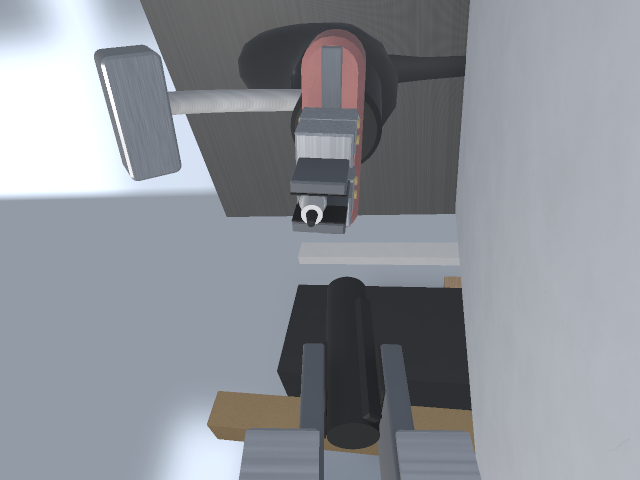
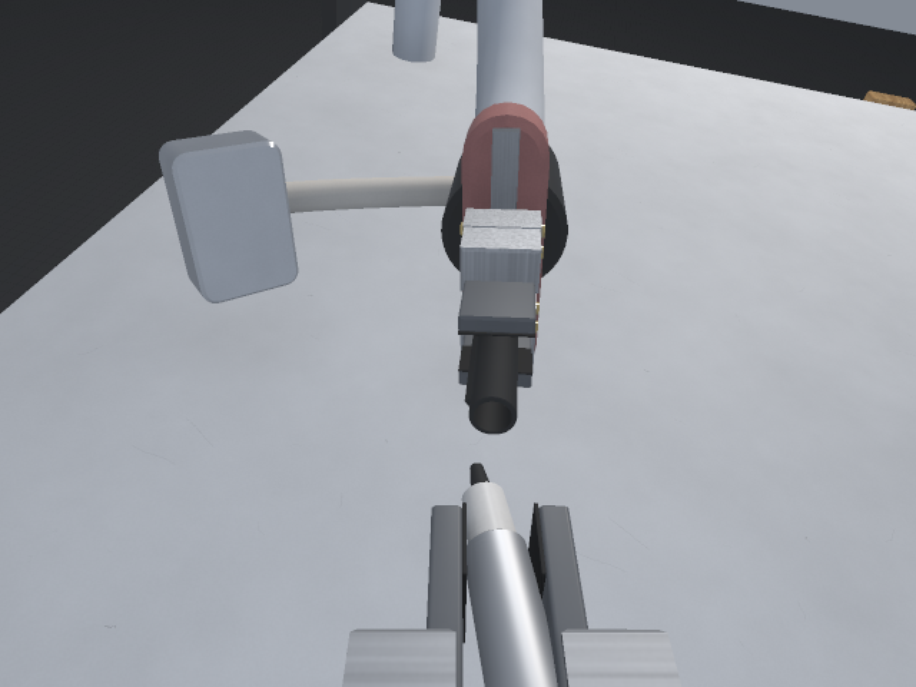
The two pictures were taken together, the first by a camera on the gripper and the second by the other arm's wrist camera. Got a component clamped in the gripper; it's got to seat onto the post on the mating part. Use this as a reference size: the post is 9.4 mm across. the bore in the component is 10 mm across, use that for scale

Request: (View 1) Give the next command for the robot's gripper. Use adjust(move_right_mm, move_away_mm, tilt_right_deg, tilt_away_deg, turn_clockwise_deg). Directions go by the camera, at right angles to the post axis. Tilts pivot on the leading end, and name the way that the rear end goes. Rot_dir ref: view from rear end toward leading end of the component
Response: adjust(-12.5, -9.3, 0, -12, 0)
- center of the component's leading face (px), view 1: (346, 290)
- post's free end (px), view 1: (311, 223)
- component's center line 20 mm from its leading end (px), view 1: (348, 340)
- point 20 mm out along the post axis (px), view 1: (308, 248)
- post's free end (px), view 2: (476, 467)
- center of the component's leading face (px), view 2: (492, 416)
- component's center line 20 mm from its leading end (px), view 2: (495, 372)
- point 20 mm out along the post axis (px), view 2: (463, 407)
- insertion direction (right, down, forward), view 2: [0.13, 0.55, -0.83]
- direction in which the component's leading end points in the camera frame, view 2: [-0.08, 0.54, -0.84]
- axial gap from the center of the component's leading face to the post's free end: 30.7 mm
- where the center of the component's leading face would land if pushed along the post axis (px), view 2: (517, 505)
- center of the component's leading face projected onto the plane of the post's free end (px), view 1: (343, 246)
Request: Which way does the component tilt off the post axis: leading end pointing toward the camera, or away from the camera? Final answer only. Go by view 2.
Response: toward
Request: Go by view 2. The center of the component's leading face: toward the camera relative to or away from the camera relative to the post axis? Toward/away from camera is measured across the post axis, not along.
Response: away
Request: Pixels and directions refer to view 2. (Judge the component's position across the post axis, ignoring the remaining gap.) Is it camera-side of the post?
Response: No.
